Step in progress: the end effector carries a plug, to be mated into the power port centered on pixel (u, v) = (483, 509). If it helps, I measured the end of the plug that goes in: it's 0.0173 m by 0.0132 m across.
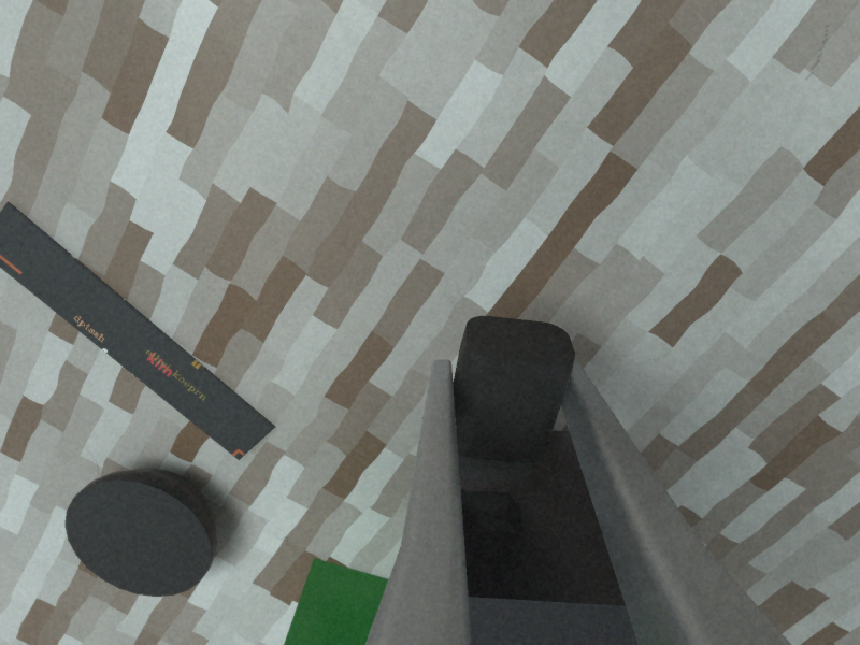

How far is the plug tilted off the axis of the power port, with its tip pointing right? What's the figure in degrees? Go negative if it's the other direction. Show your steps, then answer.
Tip at [488, 460]
30 mm back along its center line: [512, 365]
If it were straight, that would be at [493, 349]
The difference has a component of 20.1 px right
At about 4.58 px/mm, that's 20.1 / 4.58 = 4.4 mm
Its tail end leans asin(4.4 / 30) = 8° that way, so its tip points left
So: -8
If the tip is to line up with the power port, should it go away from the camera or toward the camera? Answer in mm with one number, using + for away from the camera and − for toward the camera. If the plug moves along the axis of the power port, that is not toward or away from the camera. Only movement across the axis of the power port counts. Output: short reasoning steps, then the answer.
Tip at [488, 460], power port at [483, 509]
Gap along the axis ≈ 7.9 mm
Pushed straight in, it lands at [486, 486]
Its miss has a component of 23.5 px away from the camera
Scale that way ≈ 2.73 px/mm
Offset = 23.5 / 2.73 = 8.6 mm
So: -8.6
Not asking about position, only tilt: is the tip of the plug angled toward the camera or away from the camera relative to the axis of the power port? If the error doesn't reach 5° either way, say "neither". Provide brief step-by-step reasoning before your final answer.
If it were straight, the plug would be seen about 54° from end-on
It's seen about 44° from end-on
Its tail end leans 54 - 44 = 10° toward the camera, so its tip points away from the camera
So: Away
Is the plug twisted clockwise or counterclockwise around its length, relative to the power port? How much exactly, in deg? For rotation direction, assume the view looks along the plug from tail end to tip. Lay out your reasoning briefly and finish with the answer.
Across its tip, its midline runs from [453, 457] to [522, 463]
Matched to the power port, that would run from [453, 455] to [522, 465]
So it's rolled about 4° counterclockwise
So: 4° counterclockwise
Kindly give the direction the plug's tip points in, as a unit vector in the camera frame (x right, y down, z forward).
[-0.12, 0.82, 0.56]
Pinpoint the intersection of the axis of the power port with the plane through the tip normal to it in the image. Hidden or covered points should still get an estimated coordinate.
[485, 482]
